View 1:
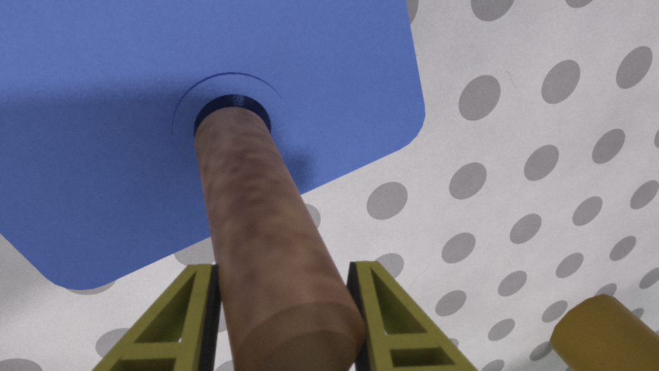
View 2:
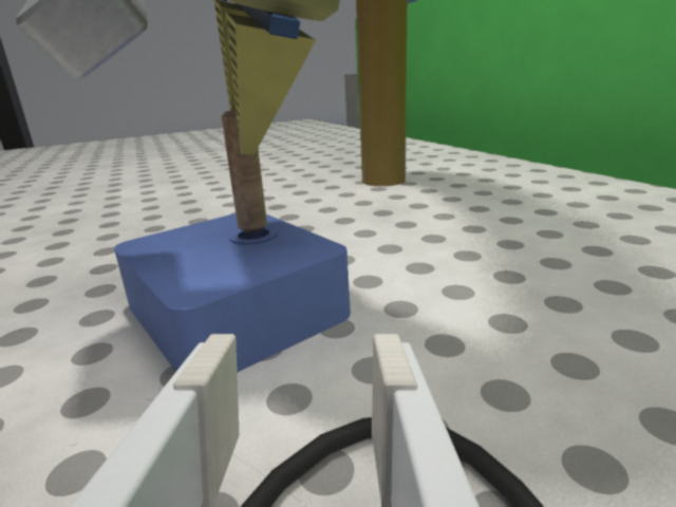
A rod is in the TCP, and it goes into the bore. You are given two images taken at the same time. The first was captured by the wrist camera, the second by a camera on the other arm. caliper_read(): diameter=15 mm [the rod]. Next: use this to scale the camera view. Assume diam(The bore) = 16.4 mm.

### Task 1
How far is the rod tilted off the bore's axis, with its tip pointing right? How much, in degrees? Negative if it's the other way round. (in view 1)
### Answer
1

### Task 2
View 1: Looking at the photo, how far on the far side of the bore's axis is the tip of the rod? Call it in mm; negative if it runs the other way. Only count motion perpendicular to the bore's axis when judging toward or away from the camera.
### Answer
0

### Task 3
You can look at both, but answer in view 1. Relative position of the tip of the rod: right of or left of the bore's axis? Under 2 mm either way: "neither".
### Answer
neither
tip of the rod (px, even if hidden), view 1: x=231, y=137
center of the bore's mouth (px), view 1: x=233, y=130
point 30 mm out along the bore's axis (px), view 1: x=262, y=208
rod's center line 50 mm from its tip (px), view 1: x=290, y=316
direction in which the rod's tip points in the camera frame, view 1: [-0.31, -0.51, 0.80]
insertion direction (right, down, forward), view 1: [-0.32, -0.51, 0.80]
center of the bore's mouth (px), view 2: x=253, y=233
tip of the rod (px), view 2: x=252, y=228
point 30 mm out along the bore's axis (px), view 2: x=245, y=175
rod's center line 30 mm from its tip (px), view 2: x=245, y=169
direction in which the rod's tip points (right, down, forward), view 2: [0.06, 0.93, 0.37]
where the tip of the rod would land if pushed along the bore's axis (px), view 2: x=253, y=234
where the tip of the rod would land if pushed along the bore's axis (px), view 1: x=229, y=131

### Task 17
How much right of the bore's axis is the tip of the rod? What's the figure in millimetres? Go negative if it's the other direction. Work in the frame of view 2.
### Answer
0
